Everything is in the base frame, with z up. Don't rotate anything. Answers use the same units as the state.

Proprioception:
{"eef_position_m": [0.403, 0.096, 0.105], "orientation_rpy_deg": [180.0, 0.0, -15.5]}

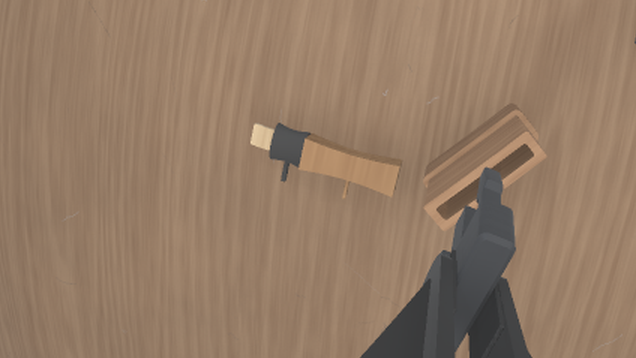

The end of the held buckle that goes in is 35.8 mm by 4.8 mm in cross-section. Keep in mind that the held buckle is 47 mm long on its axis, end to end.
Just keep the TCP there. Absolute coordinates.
[0.403, 0.096, 0.105]
